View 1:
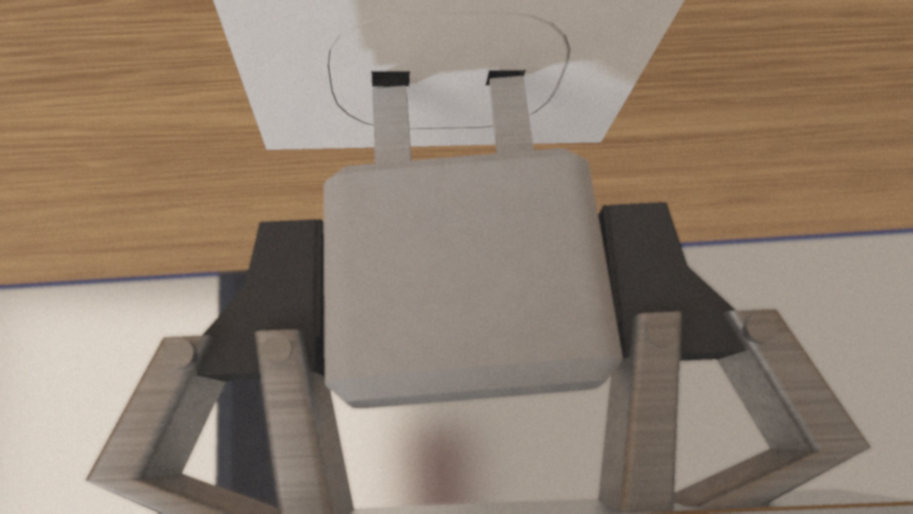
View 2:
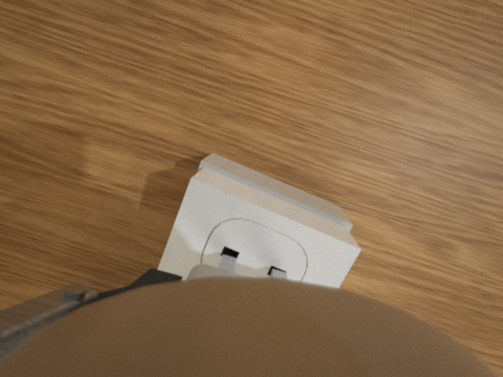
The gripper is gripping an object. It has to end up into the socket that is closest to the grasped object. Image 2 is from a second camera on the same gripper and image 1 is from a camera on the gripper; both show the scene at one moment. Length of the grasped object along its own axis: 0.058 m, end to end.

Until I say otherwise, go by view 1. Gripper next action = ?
Turn the object 7° clockwise, as seen from its back end. Then guide it straight in.
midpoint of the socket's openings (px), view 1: (448, 78)
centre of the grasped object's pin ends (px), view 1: (448, 86)
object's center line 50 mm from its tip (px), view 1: (471, 347)
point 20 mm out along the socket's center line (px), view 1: (457, 171)
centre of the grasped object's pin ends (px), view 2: (253, 266)
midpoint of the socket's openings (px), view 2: (253, 263)
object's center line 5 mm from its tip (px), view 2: (252, 273)
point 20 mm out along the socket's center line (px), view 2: (250, 292)
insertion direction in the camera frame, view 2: [0.07, -0.25, 0.97]
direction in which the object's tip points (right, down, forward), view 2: [0.07, -0.25, 0.97]
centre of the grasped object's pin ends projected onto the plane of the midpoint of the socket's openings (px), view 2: (253, 264)
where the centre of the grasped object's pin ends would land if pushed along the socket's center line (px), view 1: (447, 77)
